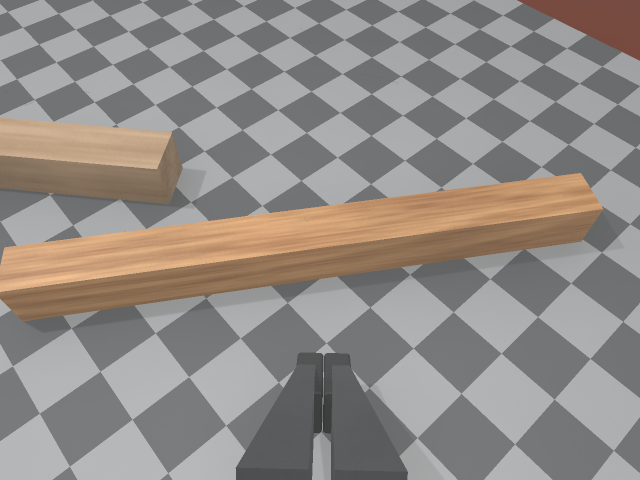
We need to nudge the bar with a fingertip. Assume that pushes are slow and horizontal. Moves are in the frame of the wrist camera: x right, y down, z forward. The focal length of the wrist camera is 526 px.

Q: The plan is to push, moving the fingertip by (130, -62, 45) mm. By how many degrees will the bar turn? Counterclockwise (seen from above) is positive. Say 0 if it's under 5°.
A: 0

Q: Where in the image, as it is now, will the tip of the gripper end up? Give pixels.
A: (634, 196)
